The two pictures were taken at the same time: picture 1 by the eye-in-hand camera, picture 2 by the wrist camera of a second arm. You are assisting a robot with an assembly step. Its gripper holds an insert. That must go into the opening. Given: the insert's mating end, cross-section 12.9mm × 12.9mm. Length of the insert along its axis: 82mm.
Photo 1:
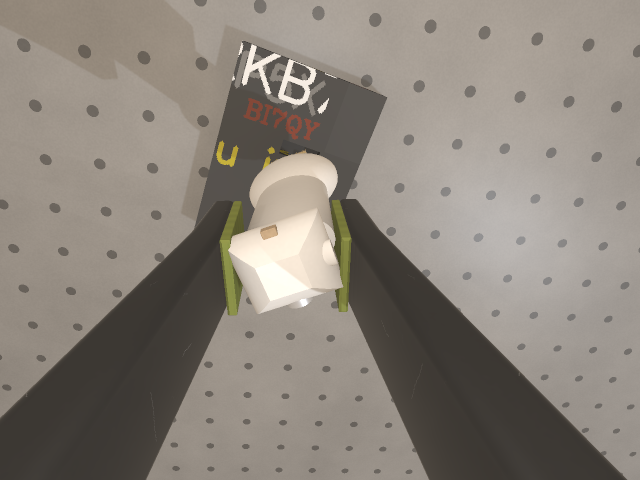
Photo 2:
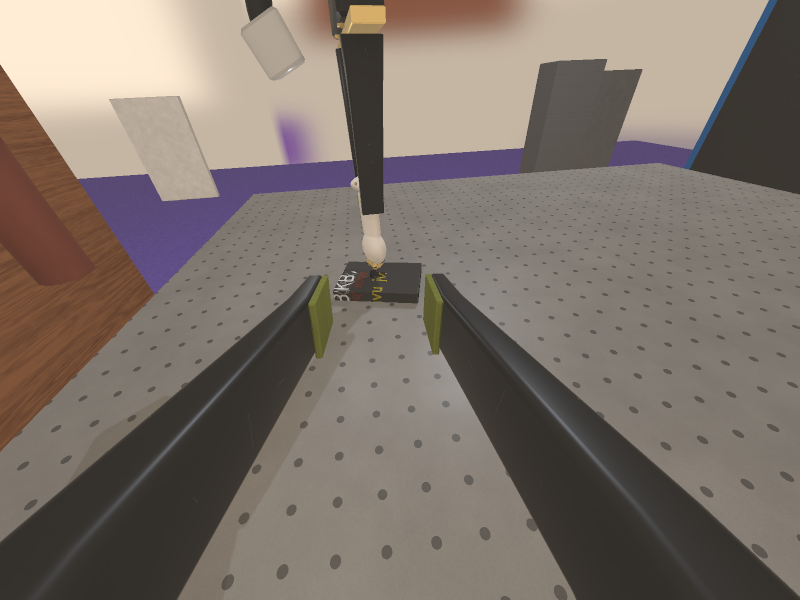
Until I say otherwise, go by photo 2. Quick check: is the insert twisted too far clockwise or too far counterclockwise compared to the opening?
counterclockwise

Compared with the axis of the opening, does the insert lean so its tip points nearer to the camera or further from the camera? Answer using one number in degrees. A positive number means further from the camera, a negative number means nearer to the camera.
+1.5

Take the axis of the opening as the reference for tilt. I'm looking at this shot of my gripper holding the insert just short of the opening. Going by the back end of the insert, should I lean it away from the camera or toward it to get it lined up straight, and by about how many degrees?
Away from the camera, 1.5°
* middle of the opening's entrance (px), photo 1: (295, 164)
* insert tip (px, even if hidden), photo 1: (295, 169)
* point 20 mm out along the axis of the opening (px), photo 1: (295, 179)
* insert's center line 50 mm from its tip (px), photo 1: (290, 216)
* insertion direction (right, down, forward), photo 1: [-0.05, -0.42, 0.91]
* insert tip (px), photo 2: (376, 268)
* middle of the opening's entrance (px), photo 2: (377, 274)
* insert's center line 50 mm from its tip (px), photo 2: (369, 216)
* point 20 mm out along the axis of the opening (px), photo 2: (375, 255)
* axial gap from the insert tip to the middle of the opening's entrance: 6.8 mm
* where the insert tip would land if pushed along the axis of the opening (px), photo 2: (377, 274)
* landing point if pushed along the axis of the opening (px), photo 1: (295, 164)
